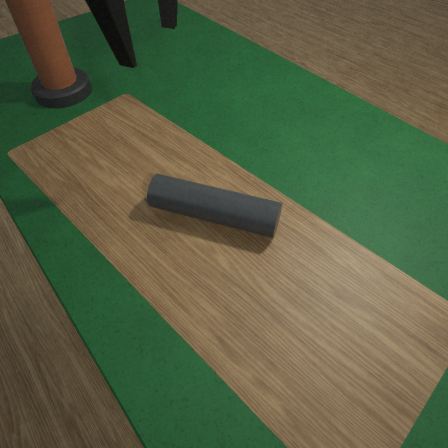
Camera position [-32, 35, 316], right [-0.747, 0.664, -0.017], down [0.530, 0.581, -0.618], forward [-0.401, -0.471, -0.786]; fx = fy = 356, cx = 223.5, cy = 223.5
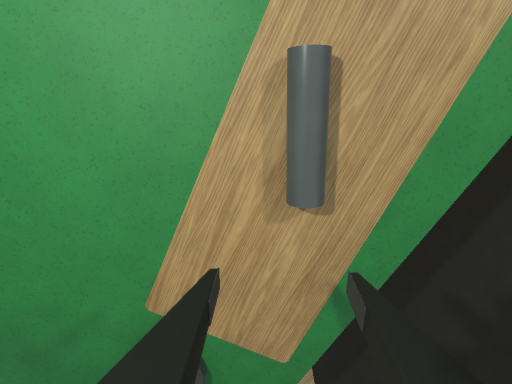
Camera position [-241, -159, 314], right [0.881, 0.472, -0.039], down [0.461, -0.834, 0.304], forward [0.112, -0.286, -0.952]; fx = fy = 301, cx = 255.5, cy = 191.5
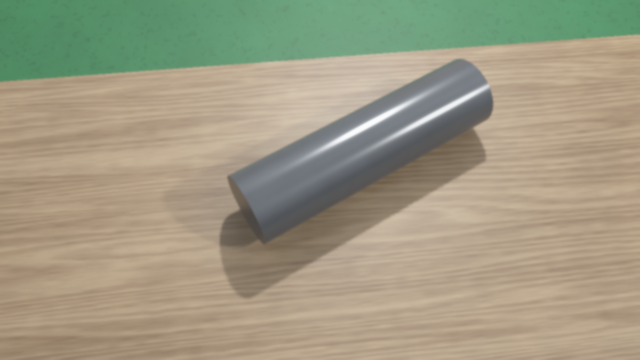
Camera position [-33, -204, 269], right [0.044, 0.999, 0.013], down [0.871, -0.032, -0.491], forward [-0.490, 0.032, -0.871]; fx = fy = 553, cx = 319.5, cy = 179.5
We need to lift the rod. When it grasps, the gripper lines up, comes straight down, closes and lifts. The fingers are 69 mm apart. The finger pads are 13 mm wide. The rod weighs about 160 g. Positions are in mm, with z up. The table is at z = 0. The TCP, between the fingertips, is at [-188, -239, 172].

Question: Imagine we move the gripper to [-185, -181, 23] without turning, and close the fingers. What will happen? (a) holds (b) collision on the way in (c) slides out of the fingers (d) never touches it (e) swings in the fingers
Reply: a
